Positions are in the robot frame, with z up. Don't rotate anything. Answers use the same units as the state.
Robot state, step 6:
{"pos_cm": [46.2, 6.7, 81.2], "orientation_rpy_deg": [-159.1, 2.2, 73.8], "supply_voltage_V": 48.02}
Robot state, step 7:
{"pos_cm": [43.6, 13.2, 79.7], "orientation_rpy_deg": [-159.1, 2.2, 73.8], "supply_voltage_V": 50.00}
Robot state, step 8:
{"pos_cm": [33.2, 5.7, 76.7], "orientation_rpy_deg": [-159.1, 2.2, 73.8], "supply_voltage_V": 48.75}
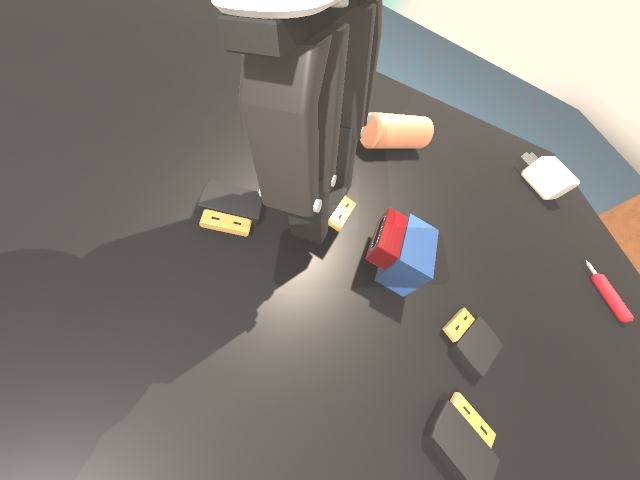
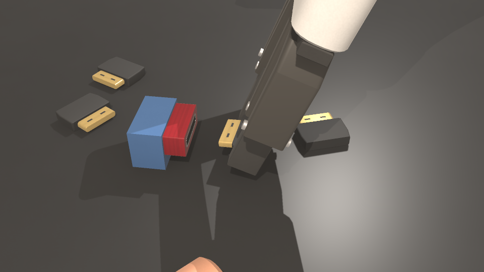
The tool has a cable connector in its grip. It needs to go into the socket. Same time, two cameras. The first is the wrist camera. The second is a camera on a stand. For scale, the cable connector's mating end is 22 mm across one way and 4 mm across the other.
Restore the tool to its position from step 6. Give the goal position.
[46.2, 6.7, 81.2]
